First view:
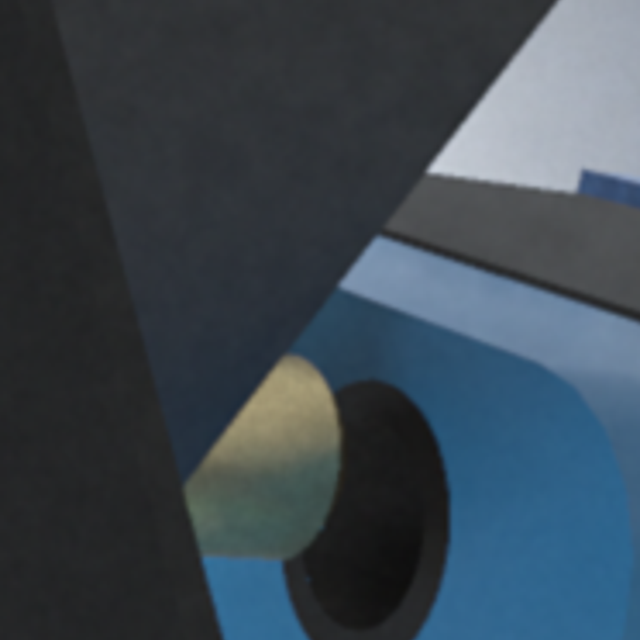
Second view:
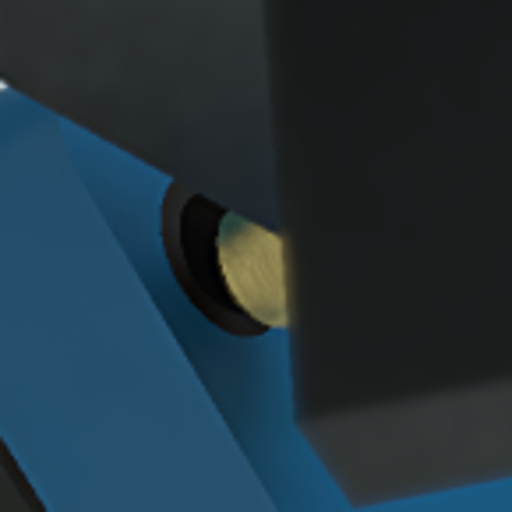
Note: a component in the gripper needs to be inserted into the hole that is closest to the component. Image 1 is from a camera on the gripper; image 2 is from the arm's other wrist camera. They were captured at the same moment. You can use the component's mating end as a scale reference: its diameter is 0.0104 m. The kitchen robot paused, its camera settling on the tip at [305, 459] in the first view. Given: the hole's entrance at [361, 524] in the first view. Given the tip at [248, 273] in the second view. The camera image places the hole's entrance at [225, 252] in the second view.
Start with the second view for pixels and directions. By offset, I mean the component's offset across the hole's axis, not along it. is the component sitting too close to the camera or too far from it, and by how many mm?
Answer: too close to the camera, 2.5 mm
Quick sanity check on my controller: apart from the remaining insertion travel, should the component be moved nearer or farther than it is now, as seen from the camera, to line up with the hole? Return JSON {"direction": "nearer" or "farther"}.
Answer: {"direction": "farther"}
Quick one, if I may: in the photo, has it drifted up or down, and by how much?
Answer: Down, 2.3 mm
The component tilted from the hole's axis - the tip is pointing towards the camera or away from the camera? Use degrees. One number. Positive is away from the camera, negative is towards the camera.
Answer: 0
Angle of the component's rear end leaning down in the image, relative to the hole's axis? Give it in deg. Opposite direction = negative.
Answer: 0
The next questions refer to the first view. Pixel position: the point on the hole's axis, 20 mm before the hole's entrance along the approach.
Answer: [12, 505]
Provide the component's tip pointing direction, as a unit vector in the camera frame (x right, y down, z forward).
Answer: [0.90, 0.06, 0.44]
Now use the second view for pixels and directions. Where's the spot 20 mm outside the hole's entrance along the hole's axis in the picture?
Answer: [422, 158]
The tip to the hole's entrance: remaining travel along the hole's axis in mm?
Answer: 2.8 mm
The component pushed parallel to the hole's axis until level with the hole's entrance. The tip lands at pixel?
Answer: [221, 285]
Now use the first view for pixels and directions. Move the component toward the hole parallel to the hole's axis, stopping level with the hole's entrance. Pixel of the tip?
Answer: [350, 462]
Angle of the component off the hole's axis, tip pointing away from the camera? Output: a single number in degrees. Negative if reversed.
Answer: 0
